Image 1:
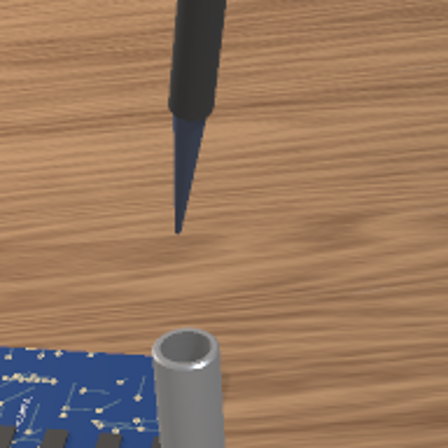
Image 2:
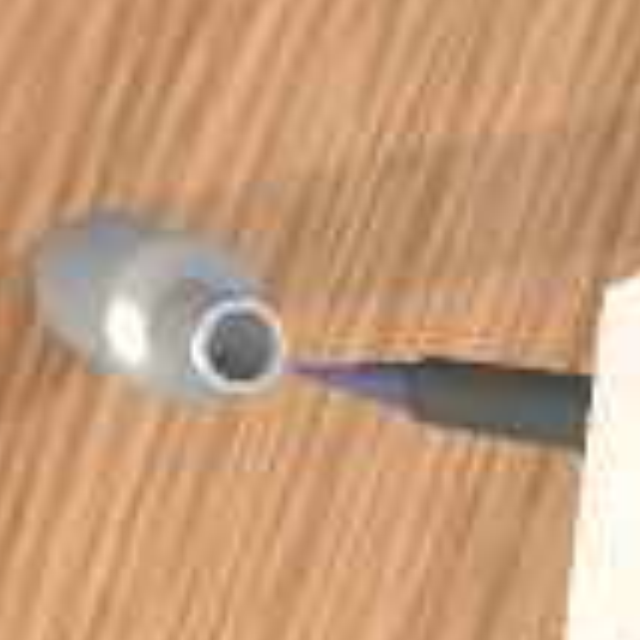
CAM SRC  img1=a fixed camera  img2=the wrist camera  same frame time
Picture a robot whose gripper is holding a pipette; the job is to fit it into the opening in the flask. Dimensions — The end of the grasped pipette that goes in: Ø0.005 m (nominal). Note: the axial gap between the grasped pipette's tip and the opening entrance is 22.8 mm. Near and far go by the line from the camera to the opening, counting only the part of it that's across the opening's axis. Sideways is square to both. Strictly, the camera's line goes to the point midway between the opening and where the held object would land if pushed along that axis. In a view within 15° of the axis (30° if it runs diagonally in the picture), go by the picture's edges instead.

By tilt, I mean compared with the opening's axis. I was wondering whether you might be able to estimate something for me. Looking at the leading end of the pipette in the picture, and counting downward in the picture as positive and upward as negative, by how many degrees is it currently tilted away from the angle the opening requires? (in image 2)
+7°
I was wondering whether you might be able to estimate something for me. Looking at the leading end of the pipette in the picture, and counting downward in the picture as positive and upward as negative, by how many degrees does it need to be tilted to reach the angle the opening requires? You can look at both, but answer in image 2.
-7°
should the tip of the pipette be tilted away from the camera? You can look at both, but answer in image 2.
yes
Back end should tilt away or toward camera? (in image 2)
toward
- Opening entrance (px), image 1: [185, 347]
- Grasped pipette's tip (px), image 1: [177, 232]
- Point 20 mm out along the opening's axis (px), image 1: [178, 247]
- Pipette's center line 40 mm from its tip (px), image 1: [199, 24]
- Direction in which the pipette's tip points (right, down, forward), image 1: [-0.01, 0.60, 0.80]
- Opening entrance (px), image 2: [242, 346]
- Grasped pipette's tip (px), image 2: [294, 368]
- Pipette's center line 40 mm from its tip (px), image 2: [521, 404]
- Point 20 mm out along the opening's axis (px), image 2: [287, 366]
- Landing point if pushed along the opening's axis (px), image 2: [242, 345]
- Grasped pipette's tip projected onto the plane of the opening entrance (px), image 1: [186, 346]
